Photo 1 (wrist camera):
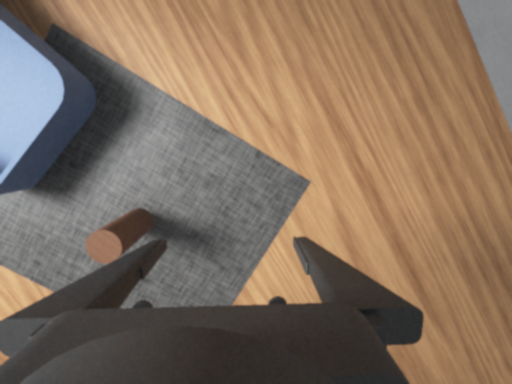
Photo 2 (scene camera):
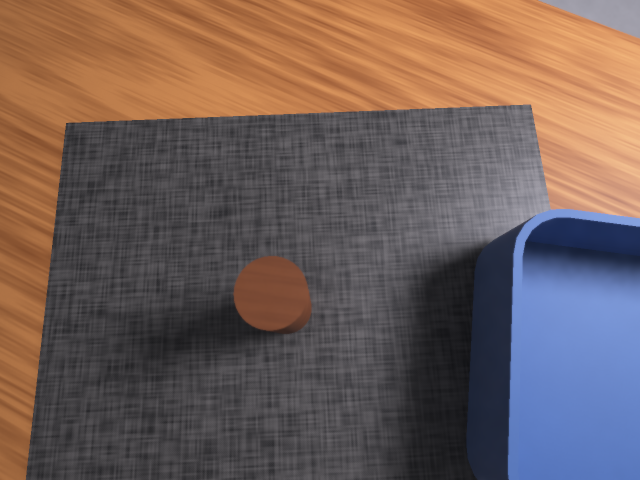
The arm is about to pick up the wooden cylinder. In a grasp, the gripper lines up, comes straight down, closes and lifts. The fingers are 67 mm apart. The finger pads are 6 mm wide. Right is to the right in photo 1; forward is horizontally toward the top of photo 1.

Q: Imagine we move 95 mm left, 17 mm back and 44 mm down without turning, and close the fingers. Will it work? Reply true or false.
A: false

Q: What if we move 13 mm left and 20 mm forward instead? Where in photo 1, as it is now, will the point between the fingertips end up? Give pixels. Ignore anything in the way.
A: [204, 205]

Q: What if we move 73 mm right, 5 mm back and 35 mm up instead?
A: [398, 280]
